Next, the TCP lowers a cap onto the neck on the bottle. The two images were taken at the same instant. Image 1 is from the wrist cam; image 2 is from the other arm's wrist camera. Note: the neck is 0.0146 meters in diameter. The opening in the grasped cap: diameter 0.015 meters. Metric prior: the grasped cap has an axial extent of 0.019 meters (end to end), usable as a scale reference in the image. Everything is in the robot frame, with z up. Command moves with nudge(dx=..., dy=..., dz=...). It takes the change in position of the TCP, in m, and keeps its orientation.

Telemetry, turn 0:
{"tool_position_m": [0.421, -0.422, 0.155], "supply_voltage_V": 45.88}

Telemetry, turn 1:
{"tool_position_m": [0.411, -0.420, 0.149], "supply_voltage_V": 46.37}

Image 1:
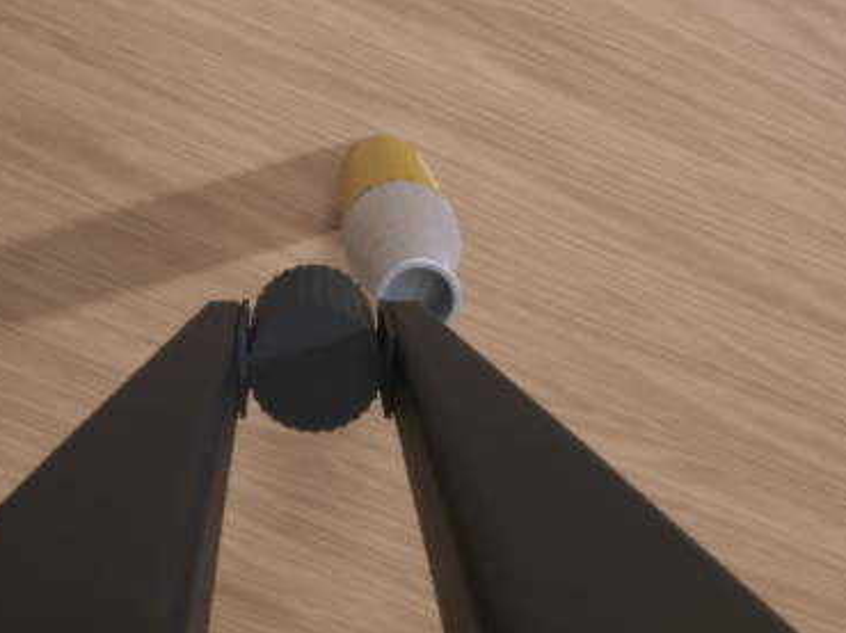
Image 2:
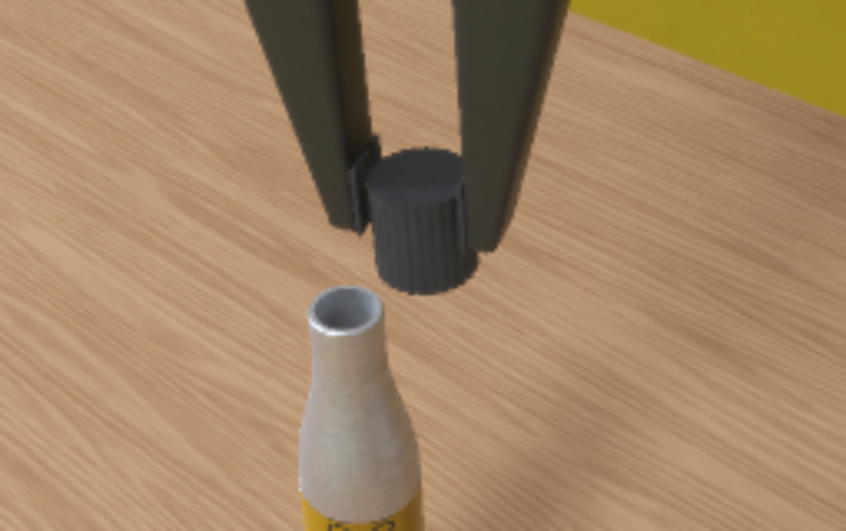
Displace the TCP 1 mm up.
nudge(dx=0.000, dy=0.000, dz=0.001)
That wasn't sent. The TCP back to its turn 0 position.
nudge(dx=0.010, dy=-0.002, dz=0.006)
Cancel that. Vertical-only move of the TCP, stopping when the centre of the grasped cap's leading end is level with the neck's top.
nudge(dx=0.000, dy=0.000, dz=-0.017)
